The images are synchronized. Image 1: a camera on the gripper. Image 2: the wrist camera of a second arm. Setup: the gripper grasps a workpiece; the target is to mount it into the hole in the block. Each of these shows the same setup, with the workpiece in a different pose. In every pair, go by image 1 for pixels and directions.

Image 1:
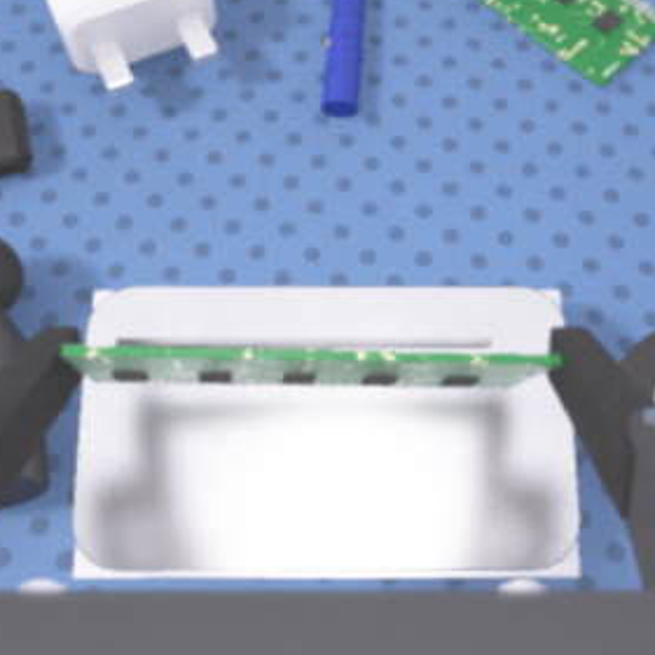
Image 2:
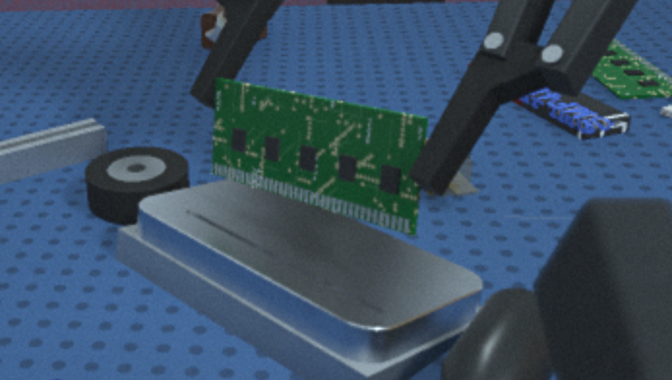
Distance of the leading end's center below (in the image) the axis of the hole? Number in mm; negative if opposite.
10.3

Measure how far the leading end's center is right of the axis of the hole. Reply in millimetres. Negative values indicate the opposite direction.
1.1

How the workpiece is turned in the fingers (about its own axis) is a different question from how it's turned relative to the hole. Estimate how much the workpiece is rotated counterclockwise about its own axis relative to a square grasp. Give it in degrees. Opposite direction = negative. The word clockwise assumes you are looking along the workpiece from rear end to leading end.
0

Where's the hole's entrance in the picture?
(303, 343)

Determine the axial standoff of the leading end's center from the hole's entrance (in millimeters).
14.6

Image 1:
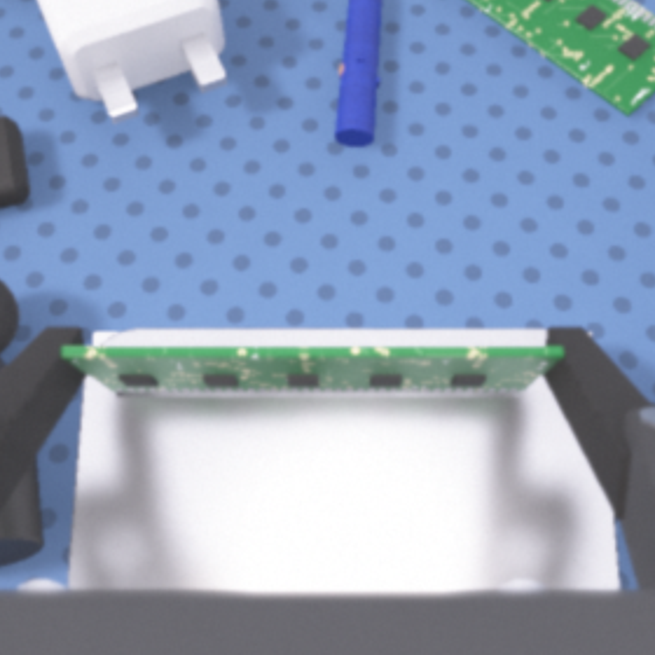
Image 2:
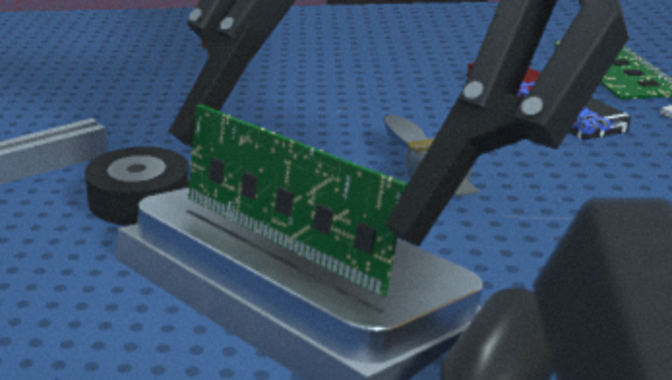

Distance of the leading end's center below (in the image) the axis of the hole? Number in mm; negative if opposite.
0.1

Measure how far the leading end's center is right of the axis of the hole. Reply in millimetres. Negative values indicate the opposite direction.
-0.1

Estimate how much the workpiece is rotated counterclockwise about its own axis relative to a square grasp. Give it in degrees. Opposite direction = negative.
0

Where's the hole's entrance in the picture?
(318, 390)

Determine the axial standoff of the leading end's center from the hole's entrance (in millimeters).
4.3

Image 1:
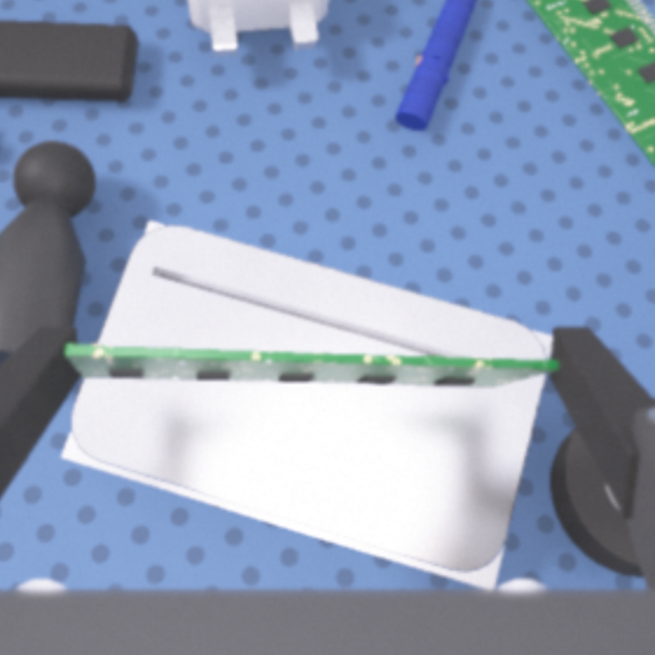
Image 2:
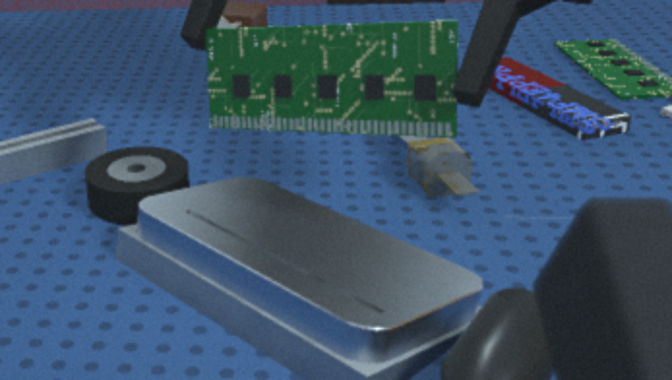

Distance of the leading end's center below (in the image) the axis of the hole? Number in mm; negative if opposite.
19.7

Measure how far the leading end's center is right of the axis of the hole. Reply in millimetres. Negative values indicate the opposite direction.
-1.5

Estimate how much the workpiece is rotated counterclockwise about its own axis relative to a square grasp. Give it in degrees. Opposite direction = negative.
0

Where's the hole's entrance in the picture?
(311, 316)

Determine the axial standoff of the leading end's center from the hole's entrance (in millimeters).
33.5
